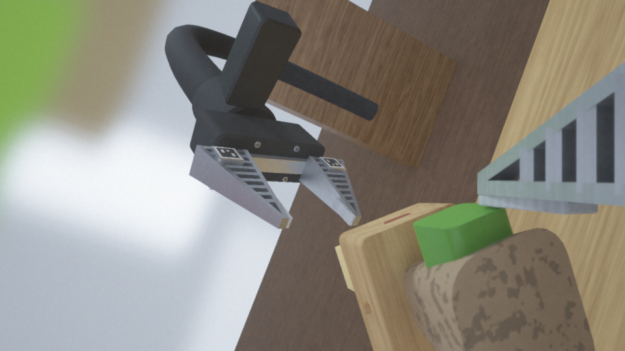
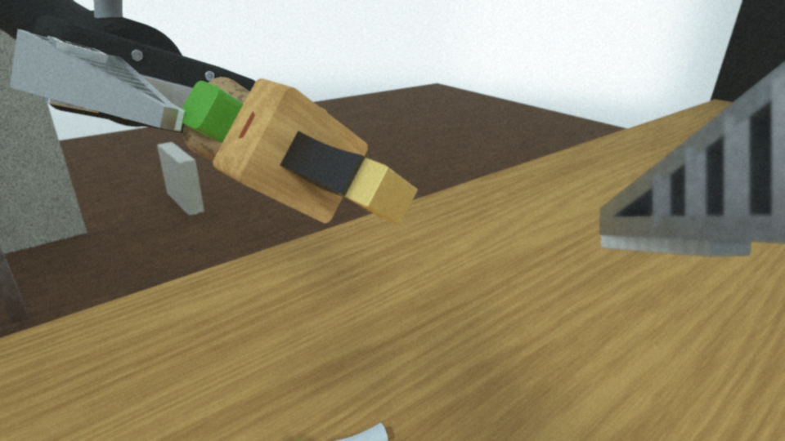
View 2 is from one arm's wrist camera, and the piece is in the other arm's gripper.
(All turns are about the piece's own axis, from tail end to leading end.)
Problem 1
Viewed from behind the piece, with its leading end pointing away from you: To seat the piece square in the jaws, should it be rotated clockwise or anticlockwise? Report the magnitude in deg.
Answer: Clockwise, 17.4°
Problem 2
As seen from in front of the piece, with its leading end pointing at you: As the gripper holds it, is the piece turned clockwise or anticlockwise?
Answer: Clockwise
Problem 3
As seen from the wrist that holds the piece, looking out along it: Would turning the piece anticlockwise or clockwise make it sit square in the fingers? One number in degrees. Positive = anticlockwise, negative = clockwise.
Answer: -17.4
